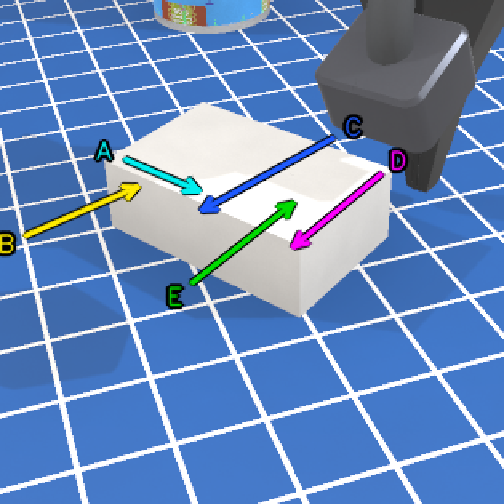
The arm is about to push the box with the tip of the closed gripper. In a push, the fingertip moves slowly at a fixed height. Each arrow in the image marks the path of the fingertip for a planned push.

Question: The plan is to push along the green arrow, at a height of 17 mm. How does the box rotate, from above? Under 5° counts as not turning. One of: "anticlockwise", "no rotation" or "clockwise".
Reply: anticlockwise

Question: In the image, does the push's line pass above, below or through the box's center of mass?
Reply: Below it

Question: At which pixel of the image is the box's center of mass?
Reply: (246, 198)

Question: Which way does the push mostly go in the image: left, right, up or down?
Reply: right

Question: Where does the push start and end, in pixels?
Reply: From (192, 282) to (292, 203)
